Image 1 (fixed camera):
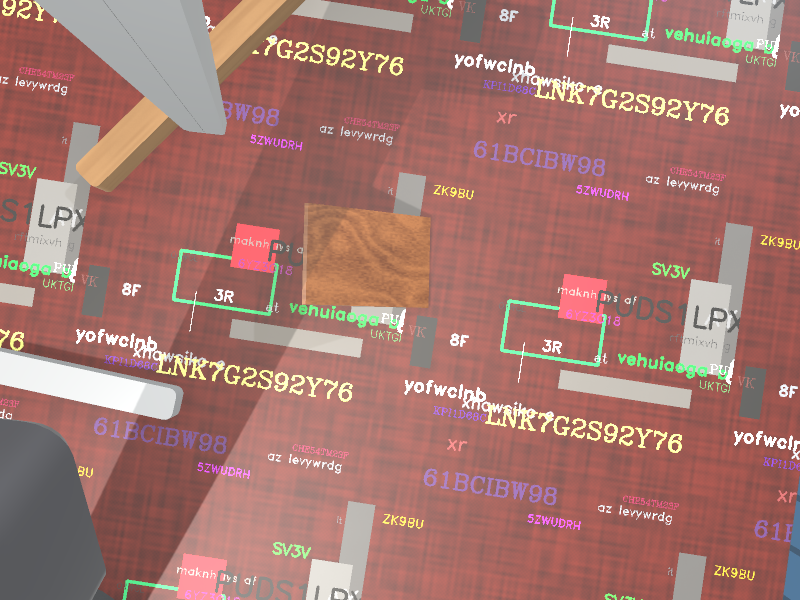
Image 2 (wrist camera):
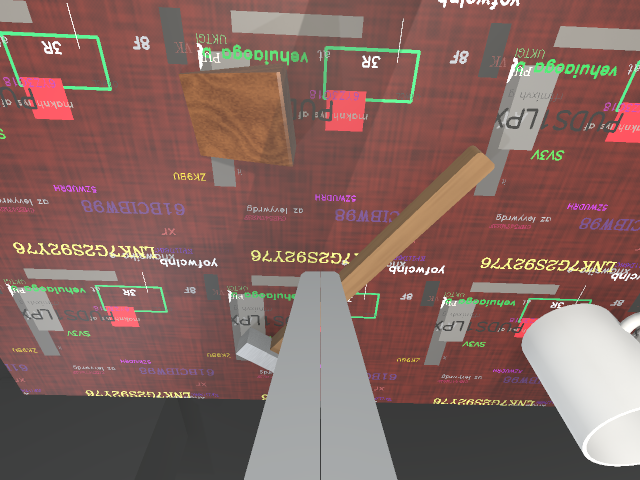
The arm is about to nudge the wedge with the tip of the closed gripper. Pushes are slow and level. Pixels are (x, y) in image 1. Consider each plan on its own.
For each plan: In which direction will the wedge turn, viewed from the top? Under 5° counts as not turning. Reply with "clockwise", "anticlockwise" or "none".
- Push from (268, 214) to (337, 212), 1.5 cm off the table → clockwise
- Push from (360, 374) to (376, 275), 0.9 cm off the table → anticlockwise
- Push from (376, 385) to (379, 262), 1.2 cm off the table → anticlockwise
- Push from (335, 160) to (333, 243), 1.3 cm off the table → anticlockwise
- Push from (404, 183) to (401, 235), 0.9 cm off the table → clockwise
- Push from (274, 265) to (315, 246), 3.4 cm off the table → clockwise
